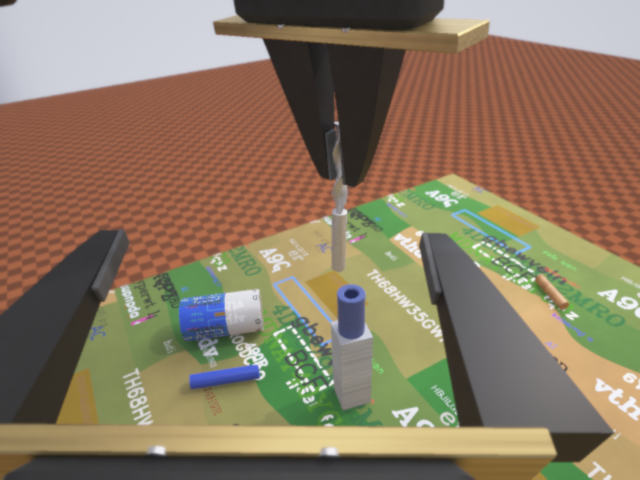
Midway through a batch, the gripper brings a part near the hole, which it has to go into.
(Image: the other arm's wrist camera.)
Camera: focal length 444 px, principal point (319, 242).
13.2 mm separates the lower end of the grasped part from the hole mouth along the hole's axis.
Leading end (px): (338, 268)
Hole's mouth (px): (351, 293)
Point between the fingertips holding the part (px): (341, 180)
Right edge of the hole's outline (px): (358, 292)
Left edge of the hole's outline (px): (343, 293)
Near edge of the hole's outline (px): (351, 297)
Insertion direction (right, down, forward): [0.05, 0.82, 0.57]
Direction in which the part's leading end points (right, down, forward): [0.01, 0.84, 0.55]
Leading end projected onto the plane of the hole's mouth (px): (338, 286)
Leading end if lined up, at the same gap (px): (350, 275)

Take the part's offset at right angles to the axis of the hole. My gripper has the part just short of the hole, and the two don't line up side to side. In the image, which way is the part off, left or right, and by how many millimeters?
Left, 7.0 mm

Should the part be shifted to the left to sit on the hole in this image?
No

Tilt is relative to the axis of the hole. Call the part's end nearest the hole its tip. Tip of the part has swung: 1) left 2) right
1

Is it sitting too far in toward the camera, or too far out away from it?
Too far out away from it

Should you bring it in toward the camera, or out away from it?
In toward the camera

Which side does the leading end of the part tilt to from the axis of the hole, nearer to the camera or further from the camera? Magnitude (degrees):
Nearer, 1°

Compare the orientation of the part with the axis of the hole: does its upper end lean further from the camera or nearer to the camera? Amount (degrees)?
Further, 1°
